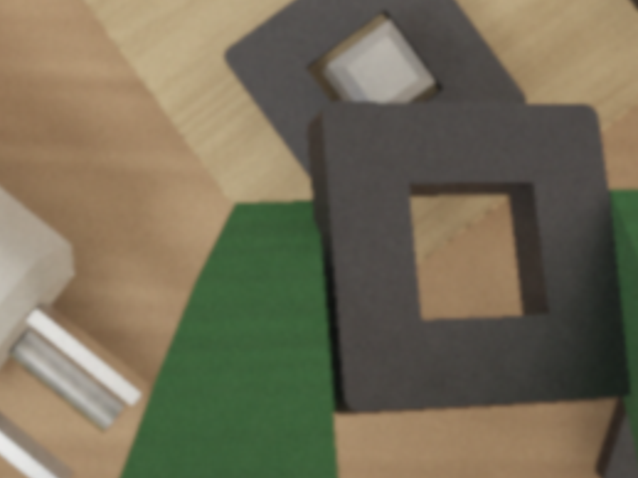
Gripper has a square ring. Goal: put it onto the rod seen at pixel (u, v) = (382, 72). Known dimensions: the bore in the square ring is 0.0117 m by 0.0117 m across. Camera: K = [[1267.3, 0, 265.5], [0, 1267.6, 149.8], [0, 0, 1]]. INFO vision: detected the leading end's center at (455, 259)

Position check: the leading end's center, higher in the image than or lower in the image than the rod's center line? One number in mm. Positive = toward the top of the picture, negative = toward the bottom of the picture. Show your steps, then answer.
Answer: Leading end at (455, 259), rod at (382, 72)
Gap along the axis ≈ 24.3 mm
Pushed straight on, it lands at (424, 240)
Its miss has a component of 167.9 px toward the bottom of the picture
Scale that way ≈ 9.17 px/mm
Offset = 167.9 / 9.17 = 18.3 mm
Answer: -18.3

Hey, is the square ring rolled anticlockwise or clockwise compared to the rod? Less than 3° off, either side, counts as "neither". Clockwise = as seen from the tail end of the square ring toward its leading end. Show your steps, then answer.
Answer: Across its leading end, its midline runs from (441, 119) to (471, 408)
Matched to the rod, that would run from (367, 142) to (545, 378)
So it's rolled about 34° clockwise
Answer: Clockwise

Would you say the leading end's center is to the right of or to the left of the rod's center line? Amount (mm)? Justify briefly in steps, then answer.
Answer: Leading end at (455, 259), rod at (382, 72)
Gap along the axis ≈ 24.3 mm
Pushed straight on, it lands at (424, 240)
Its miss has a component of 42.3 px to the right
Scale that way ≈ 9.18 px/mm
Offset = 42.3 / 9.18 = 4.6 mm
Answer: 4.6 mm right

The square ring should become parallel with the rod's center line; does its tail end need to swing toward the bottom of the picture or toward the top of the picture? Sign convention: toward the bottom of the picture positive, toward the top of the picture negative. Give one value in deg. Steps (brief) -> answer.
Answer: Leading end at (455, 259)
10 mm back along its center line: (501, 238)
If it were straight, that would be at (472, 270)
The difference has a component of 31.3 px toward the top of the picture
At about 12.17 px/mm, that's 31.3 / 12.17 = 2.6 mm
Its tail end leans asin(2.6 / 10) = 15° that way, so its leading end points toward the bottom of the picture
Answer: +15

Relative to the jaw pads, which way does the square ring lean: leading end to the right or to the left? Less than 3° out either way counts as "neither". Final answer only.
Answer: Left
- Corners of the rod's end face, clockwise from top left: (345, 66), (388, 36), (418, 78), (376, 109)
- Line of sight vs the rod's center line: 6°
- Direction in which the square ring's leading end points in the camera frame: [-0.24, 0.26, 0.94]
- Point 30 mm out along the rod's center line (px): (411, 50)
